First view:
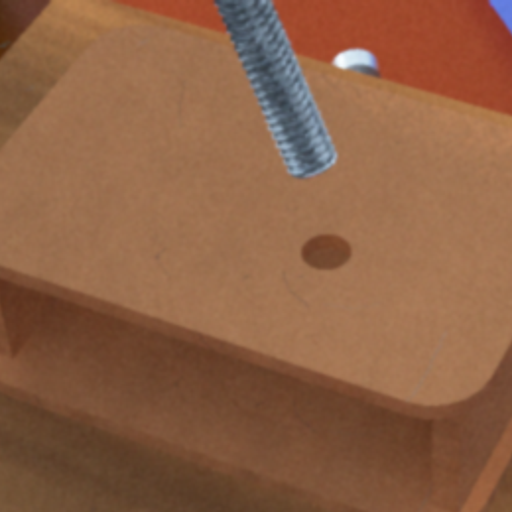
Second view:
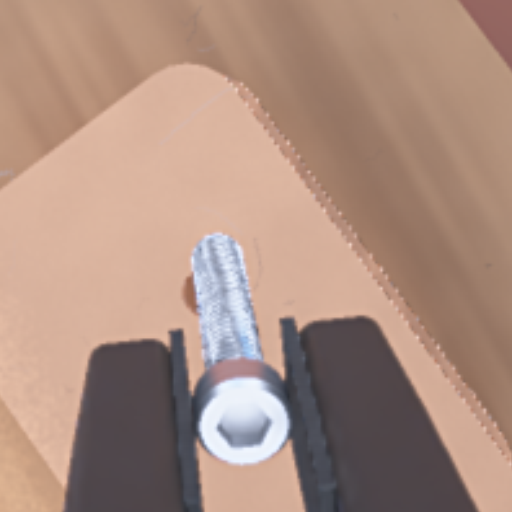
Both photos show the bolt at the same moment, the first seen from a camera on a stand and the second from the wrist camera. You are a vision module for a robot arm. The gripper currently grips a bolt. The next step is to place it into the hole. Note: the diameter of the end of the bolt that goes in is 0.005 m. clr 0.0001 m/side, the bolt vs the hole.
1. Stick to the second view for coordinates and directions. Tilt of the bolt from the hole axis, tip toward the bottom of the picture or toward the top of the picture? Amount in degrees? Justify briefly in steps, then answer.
Tip at (216, 255)
30 mm back along its center line: (242, 411)
If it were straight, that would be at (169, 278)
The difference has a component of 135.3 px toward the bottom of the picture
At about 12.8 px/mm, that's 135.3 / 12.8 = 10.6 mm
Its back end leans asin(10.6 / 30) = 21° that way, so its tip points toward the top of the picture
Answer: 21° up
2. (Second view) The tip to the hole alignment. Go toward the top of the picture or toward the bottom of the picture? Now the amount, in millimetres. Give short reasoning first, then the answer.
Tip at (216, 255), hole at (206, 292)
Gap along the axis ≈ 17.2 mm
Pushed straight in, it lands at (236, 246)
Its miss has a component of 46.7 px toward the top of the picture
Scale that way ≈ 9.38 px/mm
Offset = 46.7 / 9.38 = 5.0 mm
Answer: 5.0 mm down
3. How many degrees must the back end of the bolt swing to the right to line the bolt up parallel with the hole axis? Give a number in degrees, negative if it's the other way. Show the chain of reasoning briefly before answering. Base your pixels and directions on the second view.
Tip at (216, 255)
30 mm back along its center line: (242, 411)
If it were straight, that would be at (169, 278)
The difference has a component of 68.6 px to the right
At about 12.77 px/mm, that's 68.6 / 12.77 = 5.4 mm
Its back end leans asin(5.4 / 30) = 10° that way, so its tip points to the left
Answer: -10
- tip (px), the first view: (314, 165)
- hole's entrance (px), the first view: (326, 251)
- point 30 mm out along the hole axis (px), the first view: (314, 16)
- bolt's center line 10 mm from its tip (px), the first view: (274, 74)
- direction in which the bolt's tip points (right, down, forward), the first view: [0.35, 0.74, 0.58]
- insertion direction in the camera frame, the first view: [0.02, 0.62, 0.78]
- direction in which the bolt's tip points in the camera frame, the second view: [0.01, -0.38, 0.93]
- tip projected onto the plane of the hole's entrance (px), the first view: (321, 293)
